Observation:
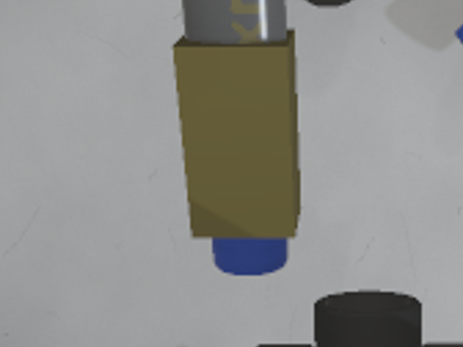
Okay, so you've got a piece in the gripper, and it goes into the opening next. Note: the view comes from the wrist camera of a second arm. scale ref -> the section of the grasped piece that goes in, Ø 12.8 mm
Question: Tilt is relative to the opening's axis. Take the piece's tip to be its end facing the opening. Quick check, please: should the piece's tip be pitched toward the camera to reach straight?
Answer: Yes
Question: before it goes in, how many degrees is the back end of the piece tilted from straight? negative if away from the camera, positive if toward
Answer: +12.7°
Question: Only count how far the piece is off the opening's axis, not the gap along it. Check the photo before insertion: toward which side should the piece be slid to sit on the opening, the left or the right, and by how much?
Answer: The right, 18.6 mm
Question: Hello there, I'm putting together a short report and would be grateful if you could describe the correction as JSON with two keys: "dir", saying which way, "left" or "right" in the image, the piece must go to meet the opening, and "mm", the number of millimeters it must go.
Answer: {"dir": "right", "mm": 18.6}
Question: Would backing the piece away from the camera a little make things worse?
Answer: Yes
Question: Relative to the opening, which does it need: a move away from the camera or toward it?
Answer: toward
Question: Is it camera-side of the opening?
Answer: No.
